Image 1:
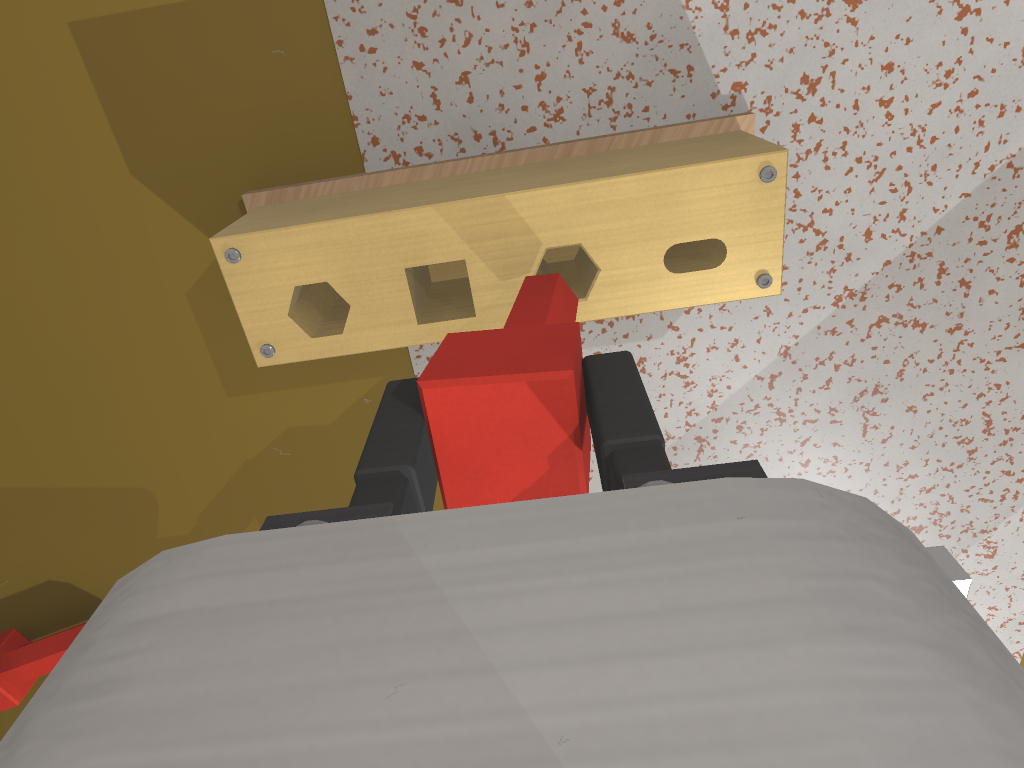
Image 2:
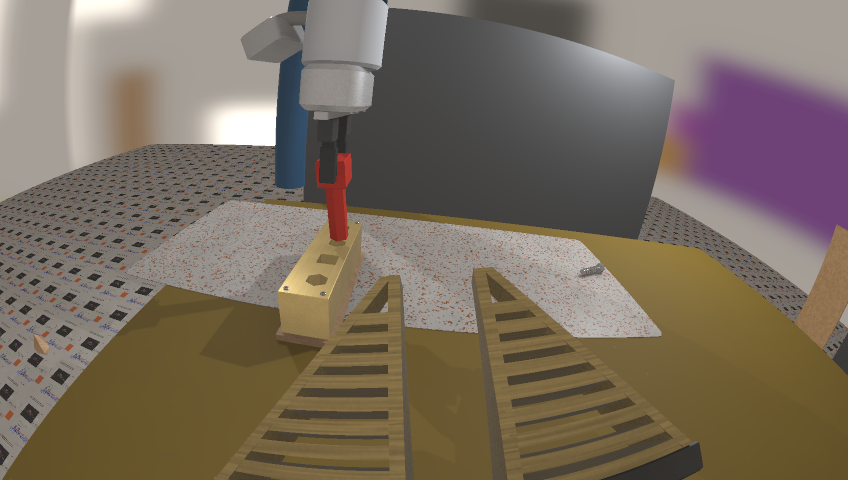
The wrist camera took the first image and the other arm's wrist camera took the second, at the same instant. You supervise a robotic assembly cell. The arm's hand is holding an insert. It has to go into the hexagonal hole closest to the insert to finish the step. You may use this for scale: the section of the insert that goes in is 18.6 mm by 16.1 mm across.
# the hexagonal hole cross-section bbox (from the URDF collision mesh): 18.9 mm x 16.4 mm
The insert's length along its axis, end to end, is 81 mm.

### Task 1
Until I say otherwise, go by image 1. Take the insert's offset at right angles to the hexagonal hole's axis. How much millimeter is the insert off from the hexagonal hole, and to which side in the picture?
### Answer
7.2 mm to the left

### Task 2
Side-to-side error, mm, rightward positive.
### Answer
-7.2 mm

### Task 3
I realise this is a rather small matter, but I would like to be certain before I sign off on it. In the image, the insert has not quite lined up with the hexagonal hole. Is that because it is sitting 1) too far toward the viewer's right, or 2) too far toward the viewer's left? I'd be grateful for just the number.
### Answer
2

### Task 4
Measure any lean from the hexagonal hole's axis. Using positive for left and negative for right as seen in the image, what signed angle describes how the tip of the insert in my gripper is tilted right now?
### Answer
-7°

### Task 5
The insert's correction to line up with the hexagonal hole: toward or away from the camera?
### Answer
Toward

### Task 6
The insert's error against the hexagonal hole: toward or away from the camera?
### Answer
Away

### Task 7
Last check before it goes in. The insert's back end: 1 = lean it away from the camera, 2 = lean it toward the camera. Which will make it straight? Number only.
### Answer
1
